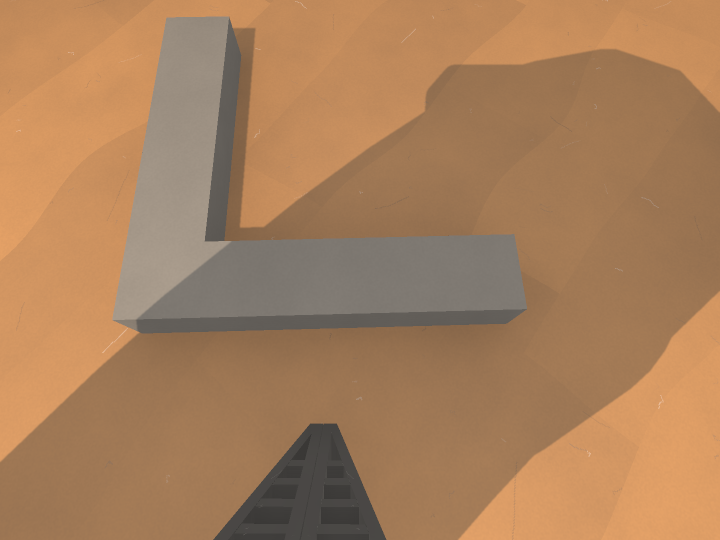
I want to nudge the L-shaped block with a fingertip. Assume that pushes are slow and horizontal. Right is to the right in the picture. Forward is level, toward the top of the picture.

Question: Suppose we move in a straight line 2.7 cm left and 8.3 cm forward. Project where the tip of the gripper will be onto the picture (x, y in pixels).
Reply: (255, 195)

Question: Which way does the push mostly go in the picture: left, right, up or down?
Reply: up

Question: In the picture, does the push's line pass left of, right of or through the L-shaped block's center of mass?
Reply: Through it

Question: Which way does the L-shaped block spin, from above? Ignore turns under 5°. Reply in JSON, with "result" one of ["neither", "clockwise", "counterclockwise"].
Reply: {"result": "neither"}
